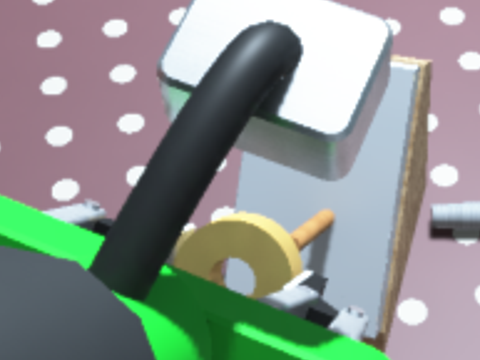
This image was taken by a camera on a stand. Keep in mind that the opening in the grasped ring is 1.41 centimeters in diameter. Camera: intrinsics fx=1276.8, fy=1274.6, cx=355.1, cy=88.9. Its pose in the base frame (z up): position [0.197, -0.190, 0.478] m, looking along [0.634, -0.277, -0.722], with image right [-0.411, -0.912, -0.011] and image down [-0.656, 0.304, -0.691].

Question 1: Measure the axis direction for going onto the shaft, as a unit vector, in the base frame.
[0.59, -0.45, -0.67]

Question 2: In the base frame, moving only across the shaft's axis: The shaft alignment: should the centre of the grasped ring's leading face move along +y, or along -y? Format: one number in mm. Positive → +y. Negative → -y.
3

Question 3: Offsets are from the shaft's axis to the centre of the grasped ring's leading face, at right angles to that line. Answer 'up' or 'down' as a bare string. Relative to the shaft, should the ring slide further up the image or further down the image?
down

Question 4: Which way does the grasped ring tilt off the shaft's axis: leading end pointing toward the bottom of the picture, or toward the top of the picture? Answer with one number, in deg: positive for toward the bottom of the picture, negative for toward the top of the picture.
1.8

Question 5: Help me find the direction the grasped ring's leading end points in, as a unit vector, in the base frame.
[0.59, -0.41, -0.70]
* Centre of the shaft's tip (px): [290, 246]
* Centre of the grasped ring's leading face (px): [244, 272]
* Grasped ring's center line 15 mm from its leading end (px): [232, 280]
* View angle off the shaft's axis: 16.5°
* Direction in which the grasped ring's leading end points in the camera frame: [0.14, -0.03, 0.99]

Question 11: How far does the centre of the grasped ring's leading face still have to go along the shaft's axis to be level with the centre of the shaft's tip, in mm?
Can't tell exactly from this far: roughly 61 to 109 mm. A closer look would help.
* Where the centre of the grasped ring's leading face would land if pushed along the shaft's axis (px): [295, 233]
